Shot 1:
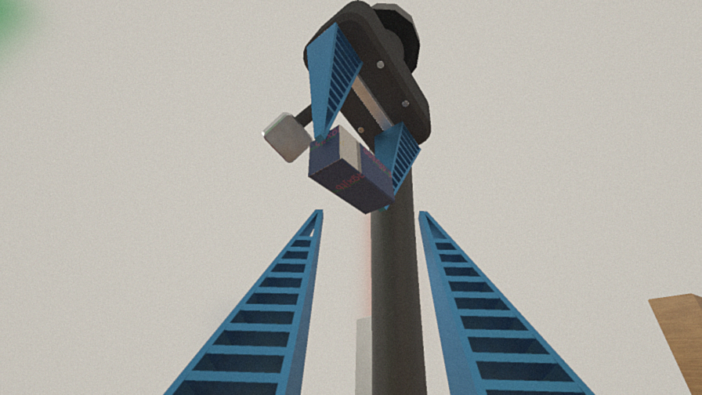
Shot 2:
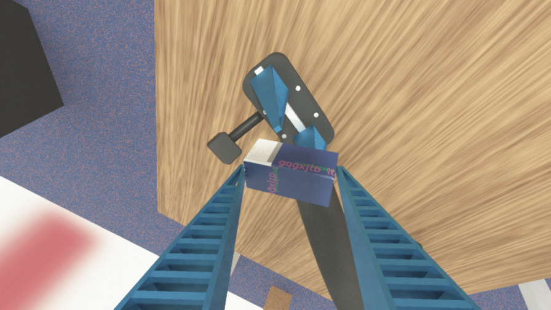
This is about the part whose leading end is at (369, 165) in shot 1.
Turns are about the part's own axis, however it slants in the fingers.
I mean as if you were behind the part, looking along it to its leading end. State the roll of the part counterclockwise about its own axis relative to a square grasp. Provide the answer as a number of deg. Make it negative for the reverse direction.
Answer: -17
